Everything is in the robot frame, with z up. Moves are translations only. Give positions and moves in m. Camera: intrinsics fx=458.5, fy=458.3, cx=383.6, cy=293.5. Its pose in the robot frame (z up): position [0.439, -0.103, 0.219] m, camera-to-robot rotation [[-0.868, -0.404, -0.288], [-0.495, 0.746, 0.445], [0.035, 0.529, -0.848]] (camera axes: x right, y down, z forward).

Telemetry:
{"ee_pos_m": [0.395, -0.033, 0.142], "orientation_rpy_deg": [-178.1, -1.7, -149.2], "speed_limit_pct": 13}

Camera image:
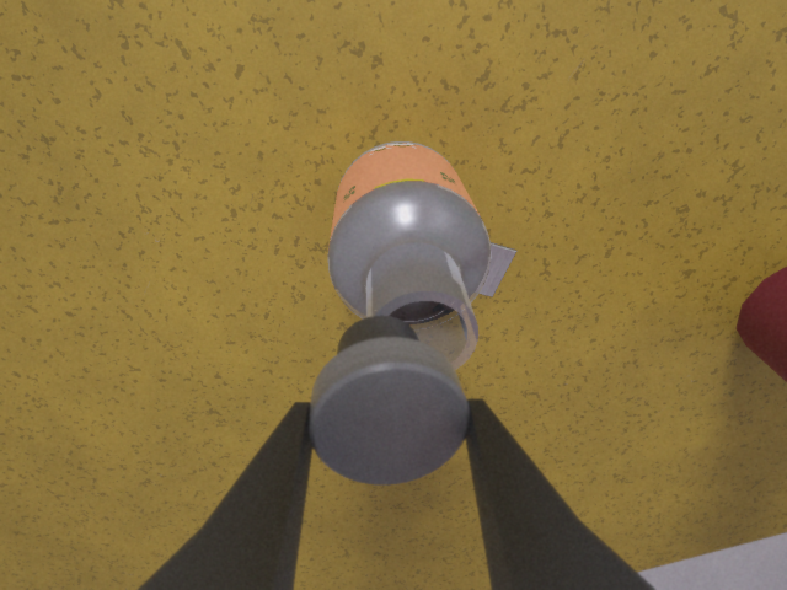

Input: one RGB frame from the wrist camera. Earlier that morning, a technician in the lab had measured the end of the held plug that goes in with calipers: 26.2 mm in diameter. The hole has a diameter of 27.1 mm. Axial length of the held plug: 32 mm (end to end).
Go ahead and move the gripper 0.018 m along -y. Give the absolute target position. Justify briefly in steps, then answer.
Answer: Now at [0.395, -0.033, 0.142]
Move by [0.000, -0.018, 0.000]
x: 0.395 + 0.000 = 0.395
y: -0.033 - 0.018 = -0.051
z: 0.142 + 0.000 = 0.142
So: [0.395, -0.051, 0.142]
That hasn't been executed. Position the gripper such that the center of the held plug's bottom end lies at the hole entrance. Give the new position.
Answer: [0.383, -0.038, 0.135]
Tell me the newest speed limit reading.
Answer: 13%
